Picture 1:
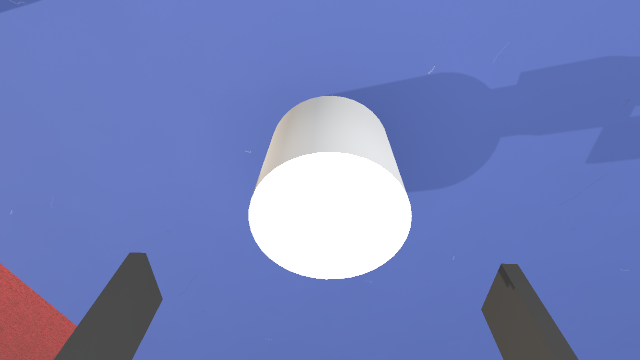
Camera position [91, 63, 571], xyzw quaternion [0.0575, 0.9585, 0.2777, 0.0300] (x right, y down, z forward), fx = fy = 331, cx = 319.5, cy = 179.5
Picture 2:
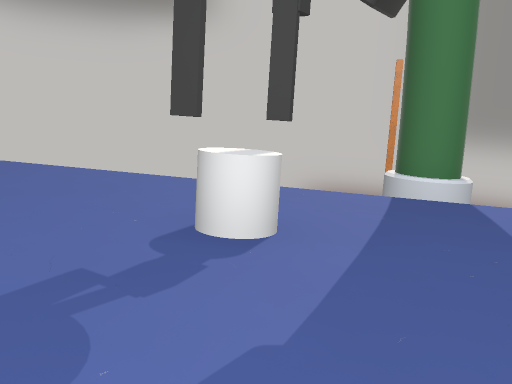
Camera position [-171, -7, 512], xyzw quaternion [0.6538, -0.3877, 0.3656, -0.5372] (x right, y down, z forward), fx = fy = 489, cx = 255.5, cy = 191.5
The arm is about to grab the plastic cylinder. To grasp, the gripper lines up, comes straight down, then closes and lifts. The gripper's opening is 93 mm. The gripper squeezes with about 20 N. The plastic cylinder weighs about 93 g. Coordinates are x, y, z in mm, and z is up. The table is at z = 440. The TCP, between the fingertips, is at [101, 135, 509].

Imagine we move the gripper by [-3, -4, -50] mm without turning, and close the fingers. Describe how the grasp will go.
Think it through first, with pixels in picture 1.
Open fingertips: [215, 170] and [448, 176]
Their height above the table: 18 mm
Way in: clear.
The fingers overlap it by 31 mm from their tips.
Width at the pads: 51 mm
Once gripped, the pads press on it head-on.
Weight: about 93 g
Center of mass: [329, 182], 1 mm horizontally from the middle of where it's gripped
The pads can hold that.
Answer: It's held firmly, and lifts cleanly.

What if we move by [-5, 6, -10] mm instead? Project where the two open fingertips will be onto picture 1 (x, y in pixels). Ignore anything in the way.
[191, 264] and [490, 273]

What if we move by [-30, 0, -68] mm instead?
[287, 152] and [497, 158]
